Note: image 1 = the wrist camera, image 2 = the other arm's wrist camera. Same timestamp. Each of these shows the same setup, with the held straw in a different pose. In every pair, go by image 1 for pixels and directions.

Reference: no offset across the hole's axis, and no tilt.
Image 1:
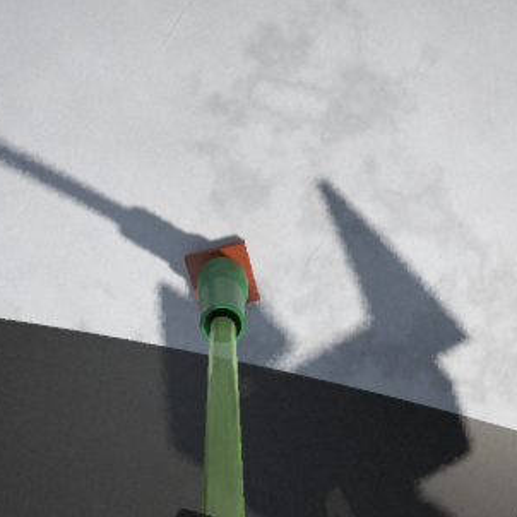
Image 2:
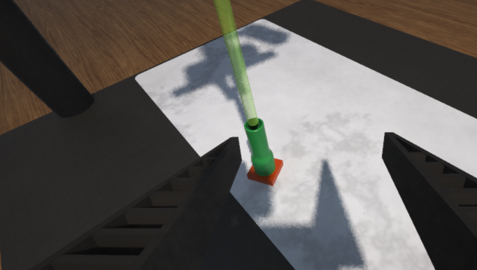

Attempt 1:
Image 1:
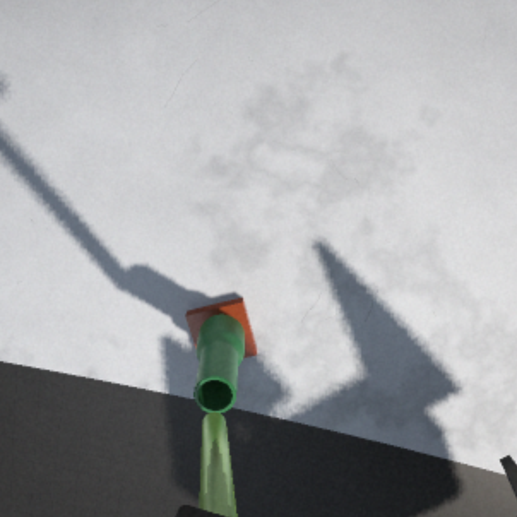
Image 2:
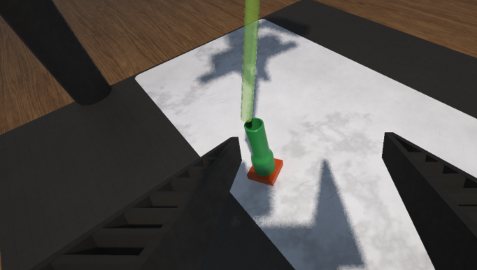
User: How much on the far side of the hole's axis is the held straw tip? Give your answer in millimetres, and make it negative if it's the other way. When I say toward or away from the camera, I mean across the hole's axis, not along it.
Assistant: 5
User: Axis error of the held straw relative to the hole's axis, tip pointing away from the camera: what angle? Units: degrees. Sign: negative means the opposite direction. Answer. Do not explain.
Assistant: 18
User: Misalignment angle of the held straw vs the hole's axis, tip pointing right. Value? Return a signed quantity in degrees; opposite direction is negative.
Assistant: -2

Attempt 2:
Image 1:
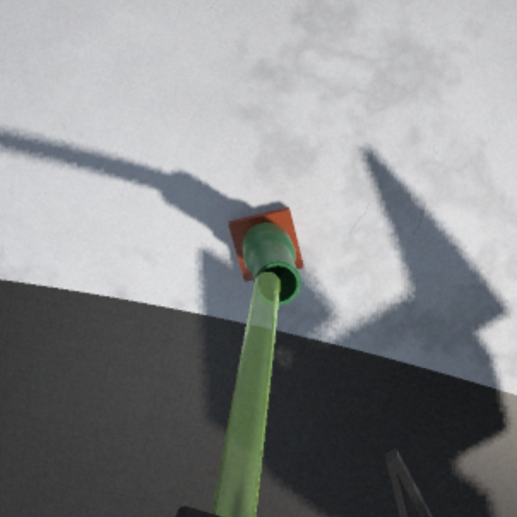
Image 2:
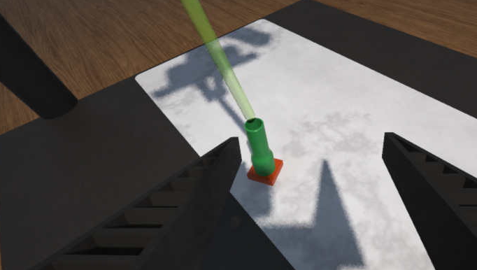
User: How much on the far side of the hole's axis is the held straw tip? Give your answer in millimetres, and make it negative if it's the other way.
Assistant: -2
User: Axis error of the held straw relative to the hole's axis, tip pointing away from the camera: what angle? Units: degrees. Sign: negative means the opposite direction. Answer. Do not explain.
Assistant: -5
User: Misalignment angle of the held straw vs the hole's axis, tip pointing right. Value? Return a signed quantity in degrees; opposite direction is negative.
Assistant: 8

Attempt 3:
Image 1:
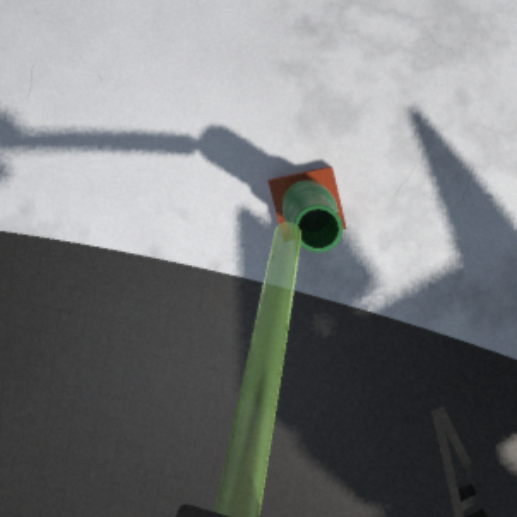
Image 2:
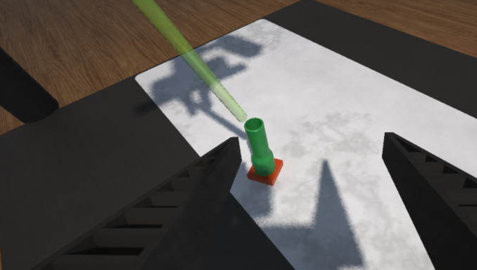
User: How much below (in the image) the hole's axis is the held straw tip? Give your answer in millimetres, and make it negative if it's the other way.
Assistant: 1
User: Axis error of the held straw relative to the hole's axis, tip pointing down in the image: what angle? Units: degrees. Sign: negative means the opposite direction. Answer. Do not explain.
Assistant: -17
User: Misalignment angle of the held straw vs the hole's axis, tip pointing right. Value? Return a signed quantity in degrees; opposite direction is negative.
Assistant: 5

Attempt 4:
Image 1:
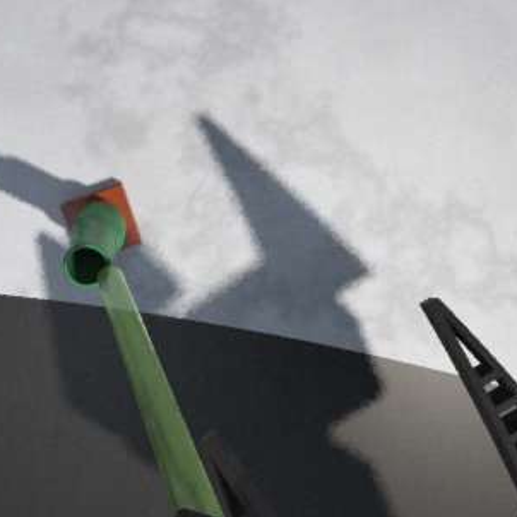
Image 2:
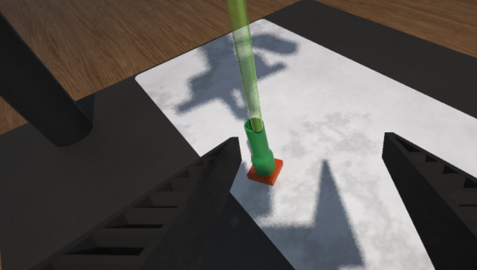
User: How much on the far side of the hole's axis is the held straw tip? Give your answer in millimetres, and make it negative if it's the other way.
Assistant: 1
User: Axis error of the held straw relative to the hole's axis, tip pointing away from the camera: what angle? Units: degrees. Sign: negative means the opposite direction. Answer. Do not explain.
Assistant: -3
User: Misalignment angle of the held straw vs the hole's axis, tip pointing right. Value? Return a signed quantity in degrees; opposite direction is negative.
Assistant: -13
